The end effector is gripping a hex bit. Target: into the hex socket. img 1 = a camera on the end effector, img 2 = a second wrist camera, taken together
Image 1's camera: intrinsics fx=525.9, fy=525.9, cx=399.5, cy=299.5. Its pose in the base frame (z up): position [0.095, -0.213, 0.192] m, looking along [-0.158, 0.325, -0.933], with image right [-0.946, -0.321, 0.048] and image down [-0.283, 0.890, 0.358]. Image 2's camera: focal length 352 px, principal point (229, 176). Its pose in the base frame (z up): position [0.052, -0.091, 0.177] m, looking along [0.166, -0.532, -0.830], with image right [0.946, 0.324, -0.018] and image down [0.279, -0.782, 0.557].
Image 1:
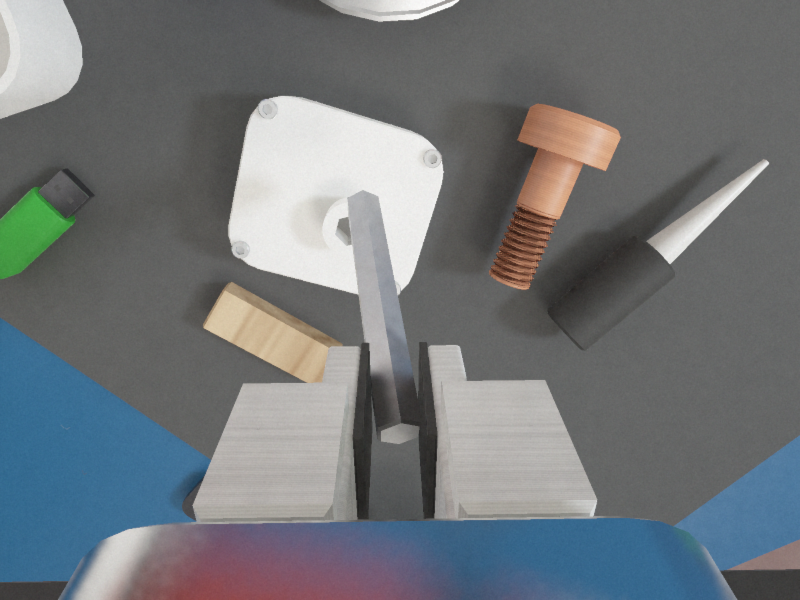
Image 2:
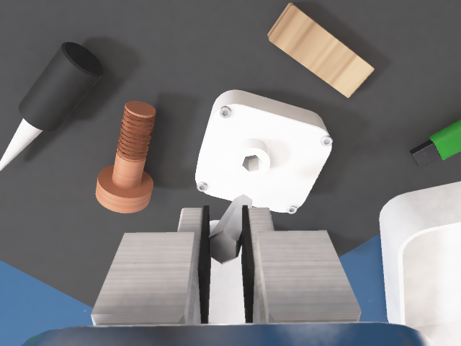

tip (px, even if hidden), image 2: (243, 203)
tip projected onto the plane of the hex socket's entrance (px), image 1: (363, 192)
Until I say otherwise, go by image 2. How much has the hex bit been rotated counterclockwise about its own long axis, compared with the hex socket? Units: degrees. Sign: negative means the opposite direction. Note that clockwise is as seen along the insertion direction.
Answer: 17
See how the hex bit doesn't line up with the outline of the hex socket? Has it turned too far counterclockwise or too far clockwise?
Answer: counterclockwise
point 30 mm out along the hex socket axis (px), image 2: (254, 200)
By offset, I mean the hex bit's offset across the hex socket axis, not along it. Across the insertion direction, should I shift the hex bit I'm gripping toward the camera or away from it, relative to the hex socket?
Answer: I should shift it toward the camera.
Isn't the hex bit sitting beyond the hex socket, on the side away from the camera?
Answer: Yes
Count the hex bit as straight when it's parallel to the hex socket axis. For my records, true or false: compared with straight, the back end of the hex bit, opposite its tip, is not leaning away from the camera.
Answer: True
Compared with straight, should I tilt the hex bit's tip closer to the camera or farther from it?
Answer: Closer to the camera.
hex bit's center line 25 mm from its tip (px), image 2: (238, 214)
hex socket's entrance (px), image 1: (350, 230)
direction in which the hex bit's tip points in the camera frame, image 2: [0.12, -0.10, 0.99]
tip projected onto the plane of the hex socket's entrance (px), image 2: (242, 183)
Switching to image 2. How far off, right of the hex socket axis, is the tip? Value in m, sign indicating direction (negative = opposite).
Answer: -0.005
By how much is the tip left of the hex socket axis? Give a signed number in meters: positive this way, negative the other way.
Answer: 0.005
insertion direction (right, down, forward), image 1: [-0.05, -0.36, 0.93]
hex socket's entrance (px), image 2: (252, 163)
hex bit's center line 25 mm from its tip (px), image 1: (373, 267)
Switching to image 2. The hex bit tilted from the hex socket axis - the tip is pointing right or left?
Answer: right
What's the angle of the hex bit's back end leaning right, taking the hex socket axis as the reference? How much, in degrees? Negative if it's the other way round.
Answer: -4
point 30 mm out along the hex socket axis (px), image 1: (346, 257)
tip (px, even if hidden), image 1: (362, 202)
